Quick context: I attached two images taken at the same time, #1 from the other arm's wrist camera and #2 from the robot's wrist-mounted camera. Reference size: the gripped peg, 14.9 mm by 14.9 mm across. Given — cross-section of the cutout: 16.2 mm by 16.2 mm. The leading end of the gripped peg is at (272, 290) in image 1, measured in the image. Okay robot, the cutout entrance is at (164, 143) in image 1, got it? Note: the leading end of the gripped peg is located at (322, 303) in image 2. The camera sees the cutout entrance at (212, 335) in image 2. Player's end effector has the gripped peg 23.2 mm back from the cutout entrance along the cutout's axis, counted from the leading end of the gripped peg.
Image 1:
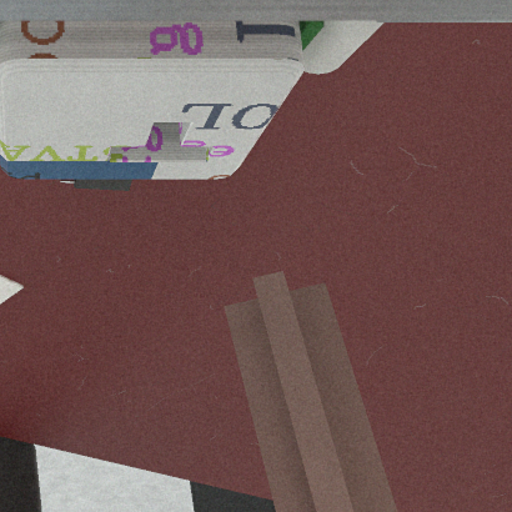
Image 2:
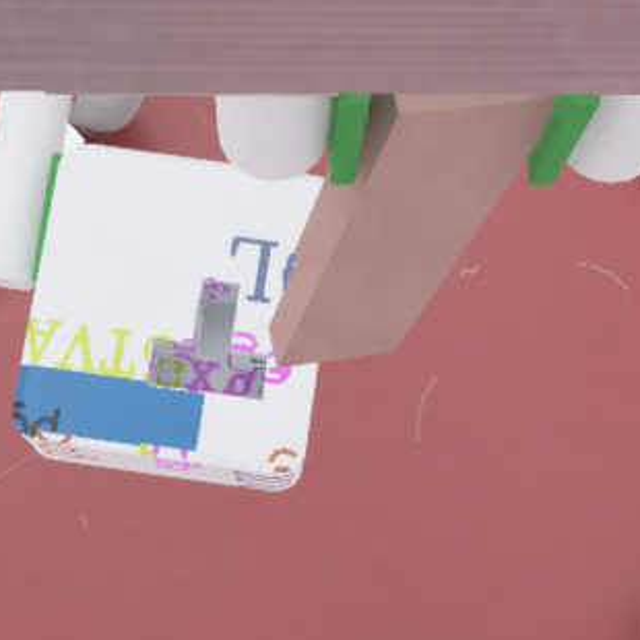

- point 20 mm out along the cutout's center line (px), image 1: (172, 269)
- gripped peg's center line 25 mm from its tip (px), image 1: (322, 467)
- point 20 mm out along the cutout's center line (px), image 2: (207, 297)
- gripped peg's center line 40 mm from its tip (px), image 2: (401, 150)
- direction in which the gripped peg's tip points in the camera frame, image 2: [-0.17, 0.35, 0.92]
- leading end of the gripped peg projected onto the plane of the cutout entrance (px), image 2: (315, 347)
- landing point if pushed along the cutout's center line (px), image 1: (257, 142)
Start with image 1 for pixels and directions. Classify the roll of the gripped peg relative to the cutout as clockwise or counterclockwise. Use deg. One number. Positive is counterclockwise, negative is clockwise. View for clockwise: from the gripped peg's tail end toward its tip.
+19
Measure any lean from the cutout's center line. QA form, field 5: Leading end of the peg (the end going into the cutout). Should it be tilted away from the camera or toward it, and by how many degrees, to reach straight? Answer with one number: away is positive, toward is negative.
-6°
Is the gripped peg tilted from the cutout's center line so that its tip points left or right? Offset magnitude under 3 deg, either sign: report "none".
left
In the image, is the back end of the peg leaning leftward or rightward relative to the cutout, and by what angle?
Rightward, 9°
